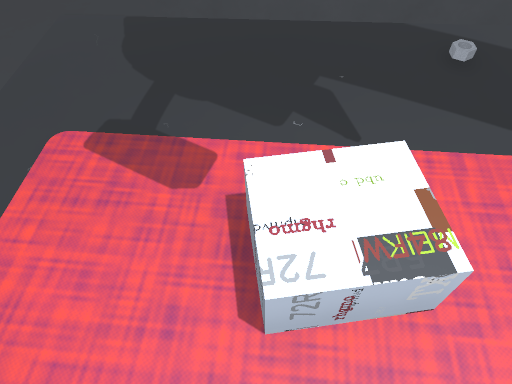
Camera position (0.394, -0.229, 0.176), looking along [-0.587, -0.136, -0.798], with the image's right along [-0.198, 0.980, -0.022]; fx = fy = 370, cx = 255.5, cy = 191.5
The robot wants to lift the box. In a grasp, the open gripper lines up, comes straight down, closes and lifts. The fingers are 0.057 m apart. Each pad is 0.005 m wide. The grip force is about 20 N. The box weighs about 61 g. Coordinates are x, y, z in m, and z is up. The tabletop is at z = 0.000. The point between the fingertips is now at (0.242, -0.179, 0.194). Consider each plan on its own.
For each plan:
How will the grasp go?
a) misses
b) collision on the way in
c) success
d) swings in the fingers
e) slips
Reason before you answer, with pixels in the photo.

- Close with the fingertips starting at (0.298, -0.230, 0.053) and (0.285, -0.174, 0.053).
Open fingertips: (306, 188) and (443, 182)
Their height above the table: 0.053 m
Way in: clear.
Between the pads: nothing. They close 0.010 m short of it.
Answer: a

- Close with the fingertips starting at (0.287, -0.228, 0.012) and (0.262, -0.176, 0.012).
Open fingertips: (306, 219) and (406, 195)
Their height above the table: 0.012 m
Way in: a finger hits the box at (309, 187).
Answer: b
